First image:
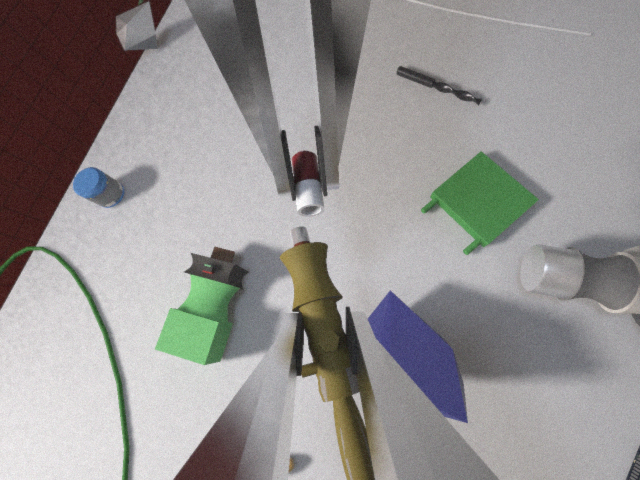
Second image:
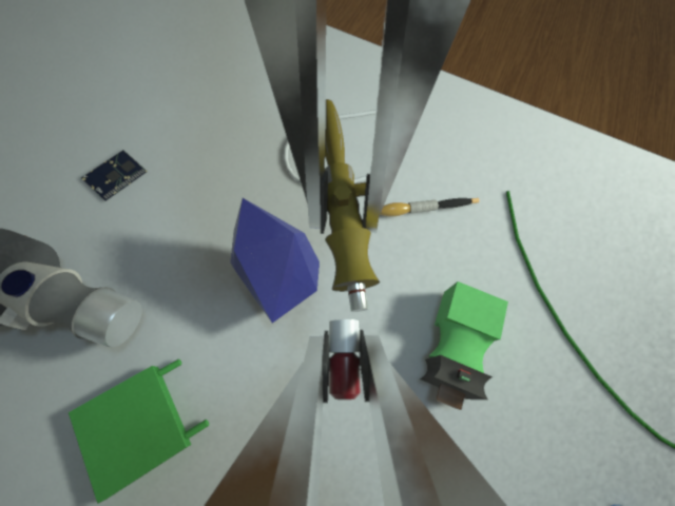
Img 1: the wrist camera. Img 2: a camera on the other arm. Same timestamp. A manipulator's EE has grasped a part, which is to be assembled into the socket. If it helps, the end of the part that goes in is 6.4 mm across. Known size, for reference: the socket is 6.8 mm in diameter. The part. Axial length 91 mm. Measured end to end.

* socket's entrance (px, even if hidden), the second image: [343, 321]
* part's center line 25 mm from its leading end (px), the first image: [315, 295]
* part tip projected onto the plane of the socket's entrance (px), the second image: [360, 323]
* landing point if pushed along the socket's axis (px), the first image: [297, 219]
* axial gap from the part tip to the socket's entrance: 4.5 mm

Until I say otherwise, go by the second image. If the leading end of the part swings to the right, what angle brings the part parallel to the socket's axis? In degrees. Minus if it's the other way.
-8

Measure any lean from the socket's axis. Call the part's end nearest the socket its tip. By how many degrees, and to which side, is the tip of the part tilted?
8° to the right
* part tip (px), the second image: [359, 310]
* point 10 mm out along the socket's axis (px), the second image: [343, 292]

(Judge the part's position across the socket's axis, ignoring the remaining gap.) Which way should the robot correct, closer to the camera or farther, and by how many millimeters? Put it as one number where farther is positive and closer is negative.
-5.8 mm

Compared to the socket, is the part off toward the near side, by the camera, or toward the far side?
Toward the far side, 5.8 mm.
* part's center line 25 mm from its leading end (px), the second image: [349, 244]
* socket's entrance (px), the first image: [311, 210]
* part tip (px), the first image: [298, 230]
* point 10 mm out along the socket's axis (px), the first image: [314, 236]
